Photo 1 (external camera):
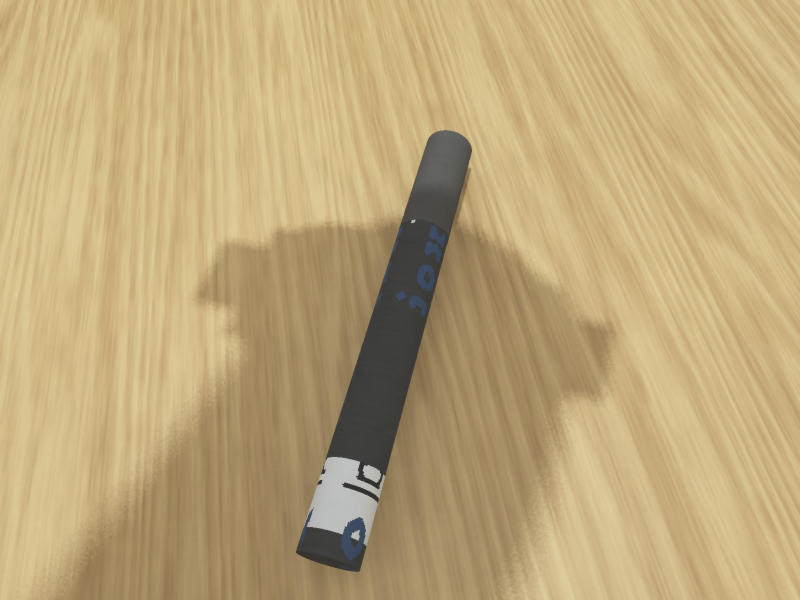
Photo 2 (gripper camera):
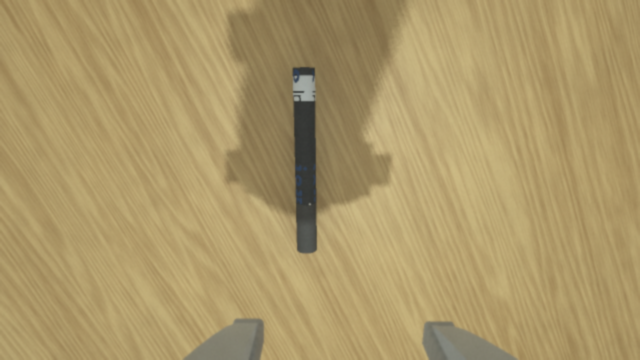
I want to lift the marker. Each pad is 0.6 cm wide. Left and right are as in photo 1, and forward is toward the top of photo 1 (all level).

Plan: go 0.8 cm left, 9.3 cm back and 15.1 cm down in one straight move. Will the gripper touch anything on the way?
No
